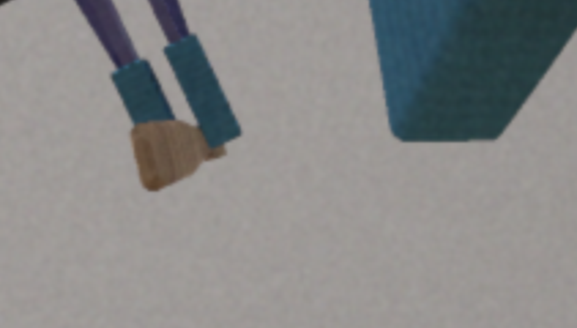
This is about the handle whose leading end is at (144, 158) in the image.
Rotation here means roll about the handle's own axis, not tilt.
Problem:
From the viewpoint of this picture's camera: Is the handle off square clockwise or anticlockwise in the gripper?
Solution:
clockwise
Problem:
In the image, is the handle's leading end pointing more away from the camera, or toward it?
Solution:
toward
